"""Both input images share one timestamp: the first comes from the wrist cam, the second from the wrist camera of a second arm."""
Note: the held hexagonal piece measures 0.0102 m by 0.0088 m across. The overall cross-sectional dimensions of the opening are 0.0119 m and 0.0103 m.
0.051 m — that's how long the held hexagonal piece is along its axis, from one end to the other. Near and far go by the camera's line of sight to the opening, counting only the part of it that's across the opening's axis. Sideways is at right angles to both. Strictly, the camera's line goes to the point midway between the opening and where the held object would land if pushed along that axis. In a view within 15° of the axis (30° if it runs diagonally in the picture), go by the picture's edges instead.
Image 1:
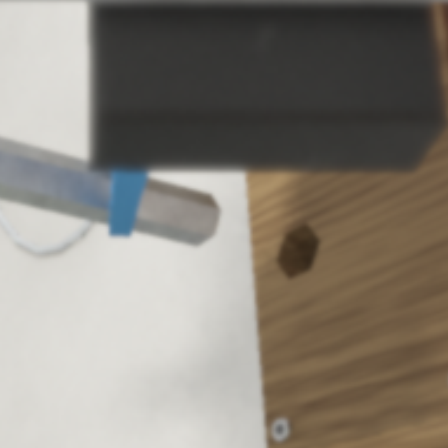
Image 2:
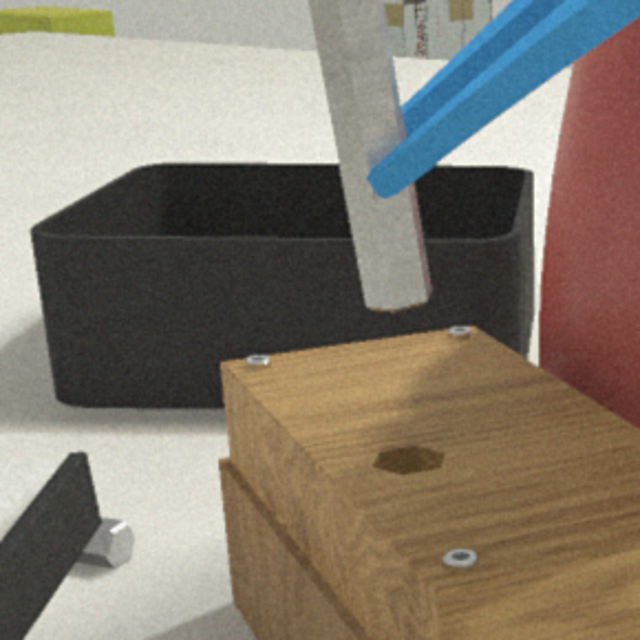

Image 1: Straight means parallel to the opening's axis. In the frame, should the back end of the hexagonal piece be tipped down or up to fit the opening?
up
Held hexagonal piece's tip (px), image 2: (400, 302)
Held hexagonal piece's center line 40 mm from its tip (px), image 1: (16, 172)
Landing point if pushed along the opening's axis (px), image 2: (407, 459)
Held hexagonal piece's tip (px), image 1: (207, 221)
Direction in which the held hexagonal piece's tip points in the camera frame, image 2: [0.11, 0.90, 0.42]
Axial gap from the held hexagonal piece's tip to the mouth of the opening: 25 mm
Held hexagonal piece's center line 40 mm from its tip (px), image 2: (348, 14)
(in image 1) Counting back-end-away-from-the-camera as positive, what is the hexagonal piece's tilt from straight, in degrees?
7 degrees
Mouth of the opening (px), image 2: (409, 459)
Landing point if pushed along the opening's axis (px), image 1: (296, 250)
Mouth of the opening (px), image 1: (297, 251)
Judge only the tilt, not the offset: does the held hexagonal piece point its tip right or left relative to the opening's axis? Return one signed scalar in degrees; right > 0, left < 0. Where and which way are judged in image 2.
7
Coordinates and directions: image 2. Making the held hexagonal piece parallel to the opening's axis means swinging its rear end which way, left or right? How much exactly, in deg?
Right, 7°
